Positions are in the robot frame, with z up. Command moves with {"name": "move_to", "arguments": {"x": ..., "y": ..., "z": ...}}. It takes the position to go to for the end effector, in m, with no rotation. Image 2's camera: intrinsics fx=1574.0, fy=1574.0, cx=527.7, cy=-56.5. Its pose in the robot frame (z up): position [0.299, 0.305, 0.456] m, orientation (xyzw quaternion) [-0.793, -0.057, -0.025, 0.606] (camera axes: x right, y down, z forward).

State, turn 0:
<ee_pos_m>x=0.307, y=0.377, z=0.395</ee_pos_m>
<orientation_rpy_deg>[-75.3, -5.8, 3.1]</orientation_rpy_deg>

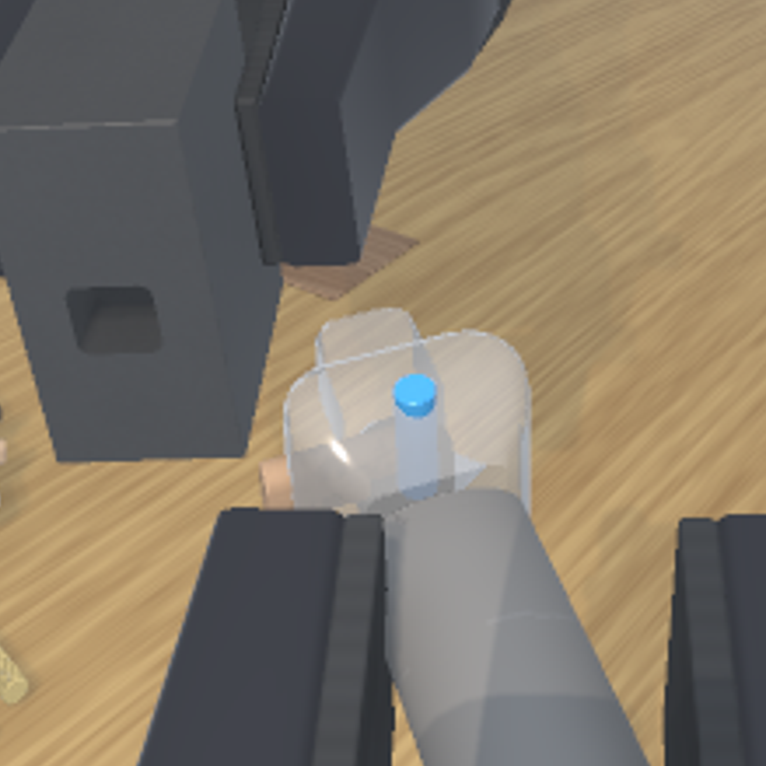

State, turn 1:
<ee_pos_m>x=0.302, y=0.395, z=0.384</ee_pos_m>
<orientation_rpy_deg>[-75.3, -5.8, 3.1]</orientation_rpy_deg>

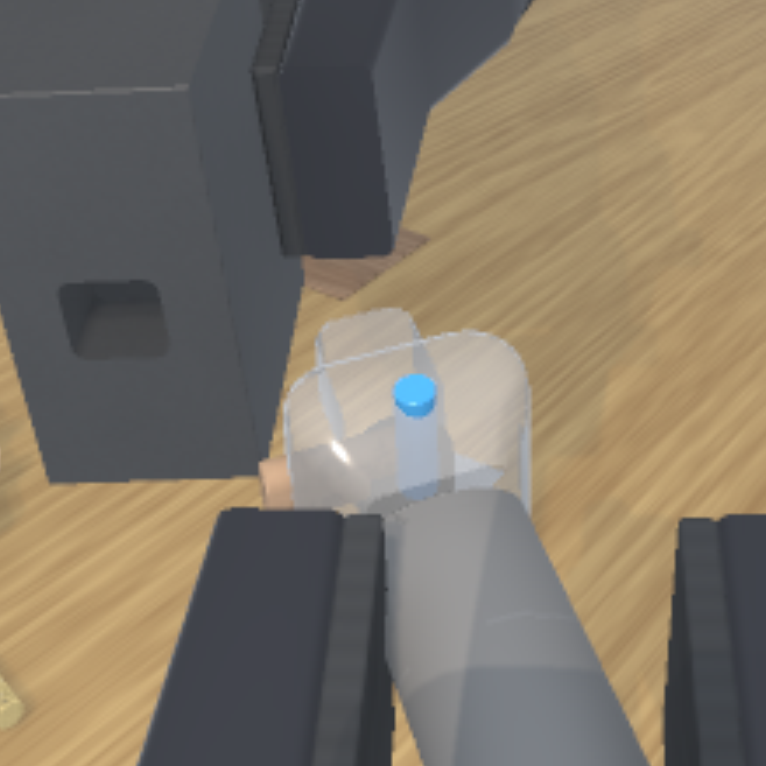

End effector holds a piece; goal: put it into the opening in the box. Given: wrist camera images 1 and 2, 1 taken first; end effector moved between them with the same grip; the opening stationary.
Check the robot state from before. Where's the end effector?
x=0.302, y=0.395, z=0.384

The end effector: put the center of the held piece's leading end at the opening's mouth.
{"name": "move_to", "arguments": {"x": 0.282, "y": 0.395, "z": 0.383}}

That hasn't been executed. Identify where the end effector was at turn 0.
x=0.307, y=0.377, z=0.395

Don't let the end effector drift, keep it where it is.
{"name": "move_to", "arguments": {"x": 0.302, "y": 0.395, "z": 0.384}}
